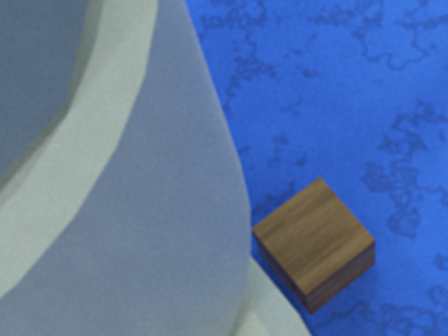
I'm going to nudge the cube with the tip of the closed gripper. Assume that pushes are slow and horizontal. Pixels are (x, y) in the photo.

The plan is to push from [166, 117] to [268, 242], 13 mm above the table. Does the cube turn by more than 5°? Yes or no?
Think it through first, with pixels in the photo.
In the photo, it goes mostly down.
The center of mass is at [315, 247]. Projected to the push's height, it's at [314, 243].
The push's line passes left of the center of mass.
Pushing down, left of the center of mass, turns it counterclockwise.
Answer: Yes
